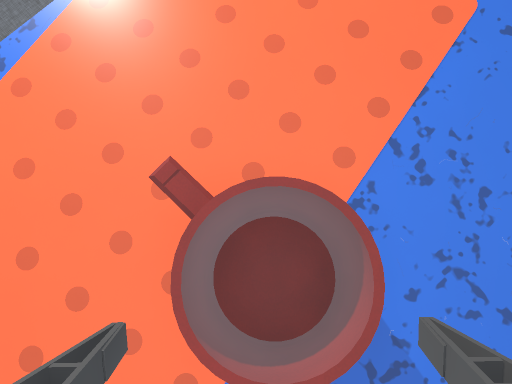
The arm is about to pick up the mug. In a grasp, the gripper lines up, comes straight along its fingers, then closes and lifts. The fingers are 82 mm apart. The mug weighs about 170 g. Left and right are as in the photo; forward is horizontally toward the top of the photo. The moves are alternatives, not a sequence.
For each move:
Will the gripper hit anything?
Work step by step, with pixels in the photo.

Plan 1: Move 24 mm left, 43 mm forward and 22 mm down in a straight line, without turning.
Path of the gripper's tip: (270, 333) to (203, 200)
Height above the table: 91 mm to 69 mm
After 37 mm, a finger hits the mug at (353, 225).
Answer: Yes.

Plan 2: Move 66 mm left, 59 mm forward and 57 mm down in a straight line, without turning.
Path of the gripper's tip: (270, 333) to (129, 180)
Height above the table: 91 mm to 34 mm
After 73 mm, a finger hits the mug at (258, 200).
Answer: Yes.
